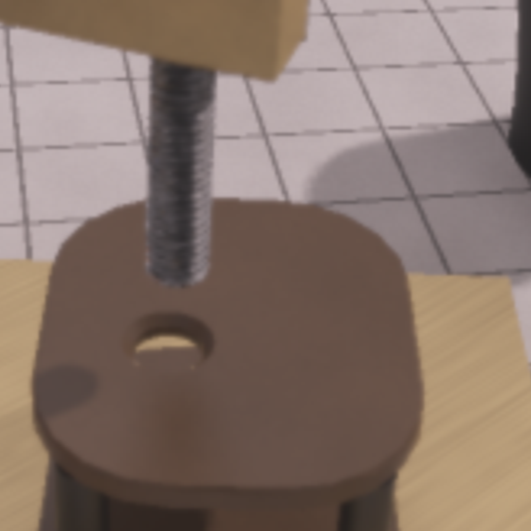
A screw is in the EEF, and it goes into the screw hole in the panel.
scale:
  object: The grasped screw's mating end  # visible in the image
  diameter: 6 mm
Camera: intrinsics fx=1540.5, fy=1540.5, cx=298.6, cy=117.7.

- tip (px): [176, 269]
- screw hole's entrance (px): [168, 341]
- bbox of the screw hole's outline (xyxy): [132, 318, 204, 365]
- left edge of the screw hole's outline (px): [132, 340]
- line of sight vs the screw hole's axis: 49 degrees
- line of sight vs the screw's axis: 52 degrees
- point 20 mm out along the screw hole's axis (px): [173, 170]
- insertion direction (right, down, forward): [-0.07, 0.84, 0.53]
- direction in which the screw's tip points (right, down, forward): [-0.07, 0.84, 0.53]
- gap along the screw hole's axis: 0.009 m
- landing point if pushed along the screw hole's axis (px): [174, 342]
